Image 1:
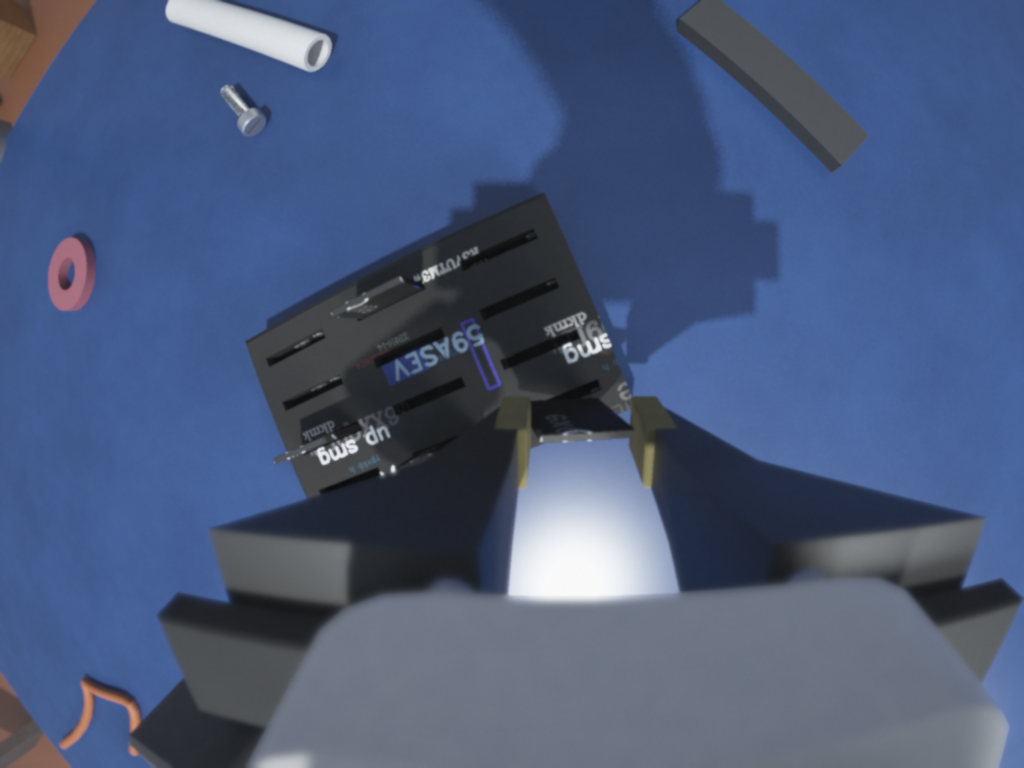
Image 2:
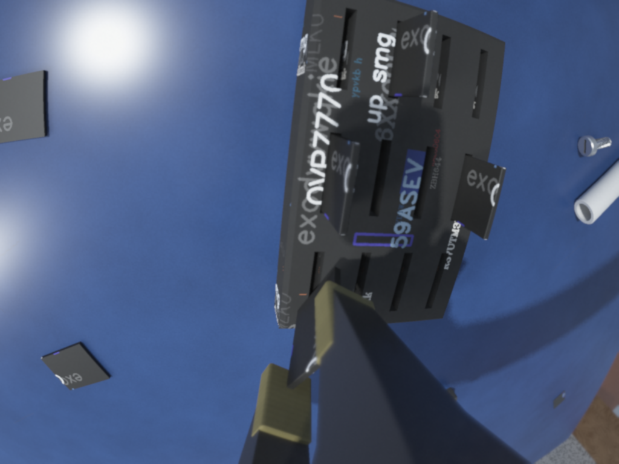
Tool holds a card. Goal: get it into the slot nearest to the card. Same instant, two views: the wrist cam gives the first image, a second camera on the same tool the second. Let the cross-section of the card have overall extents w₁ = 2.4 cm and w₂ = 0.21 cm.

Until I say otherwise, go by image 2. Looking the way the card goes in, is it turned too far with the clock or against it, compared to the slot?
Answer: With it
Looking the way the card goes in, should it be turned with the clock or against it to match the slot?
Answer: Against it
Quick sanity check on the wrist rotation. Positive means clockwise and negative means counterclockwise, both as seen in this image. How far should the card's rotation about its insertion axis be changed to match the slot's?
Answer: -23°
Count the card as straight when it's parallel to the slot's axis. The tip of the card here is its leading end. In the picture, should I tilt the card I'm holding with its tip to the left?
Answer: Yes
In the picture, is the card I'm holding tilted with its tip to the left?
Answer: No
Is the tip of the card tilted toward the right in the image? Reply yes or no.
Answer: yes
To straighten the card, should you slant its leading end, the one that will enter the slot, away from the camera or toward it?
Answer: away
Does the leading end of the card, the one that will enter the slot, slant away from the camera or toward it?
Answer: toward
